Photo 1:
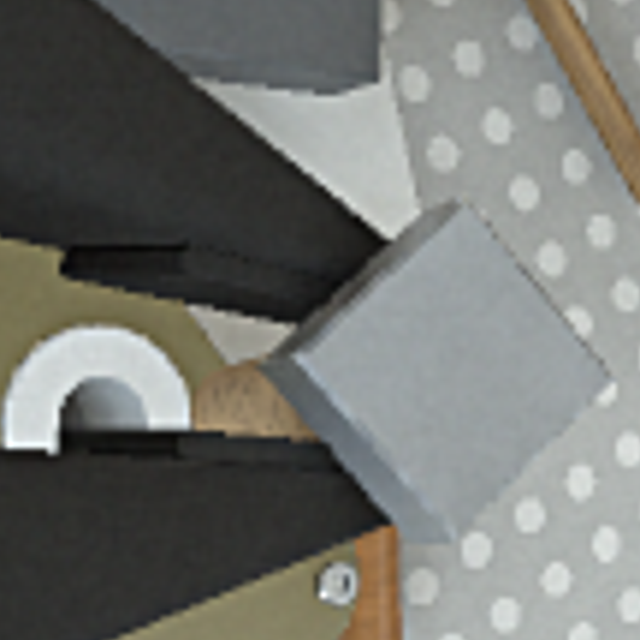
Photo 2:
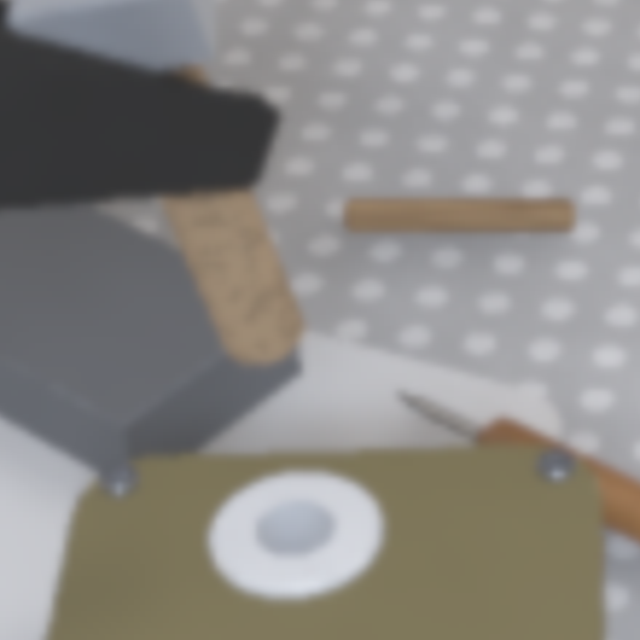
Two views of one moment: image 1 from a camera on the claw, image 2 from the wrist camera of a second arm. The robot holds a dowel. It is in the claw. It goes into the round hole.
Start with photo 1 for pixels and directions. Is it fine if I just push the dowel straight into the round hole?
No. Tilt the dowel's tail end 2° toward the bottom of the picture and 11° to the far side, pivoting on its tip. Then guide it straight in.
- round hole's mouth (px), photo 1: (103, 423)
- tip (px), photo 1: (240, 415)
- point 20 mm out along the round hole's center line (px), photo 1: (189, 417)
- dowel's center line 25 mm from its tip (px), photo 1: (326, 396)
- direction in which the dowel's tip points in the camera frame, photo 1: [-0.47, 0.06, 0.88]
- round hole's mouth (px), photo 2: (295, 528)
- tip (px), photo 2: (264, 333)
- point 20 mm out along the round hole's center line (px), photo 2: (274, 402)
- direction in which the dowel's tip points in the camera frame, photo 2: [0.13, 0.61, 0.78]
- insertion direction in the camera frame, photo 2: [-0.01, 0.73, 0.69]
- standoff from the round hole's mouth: 30.2 mm
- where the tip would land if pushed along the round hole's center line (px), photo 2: (297, 527)
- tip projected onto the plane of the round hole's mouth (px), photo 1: (104, 424)
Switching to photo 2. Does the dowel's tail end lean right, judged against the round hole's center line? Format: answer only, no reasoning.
no
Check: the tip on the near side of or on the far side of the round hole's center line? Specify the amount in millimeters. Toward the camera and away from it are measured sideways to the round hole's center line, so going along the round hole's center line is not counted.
0.0 mm
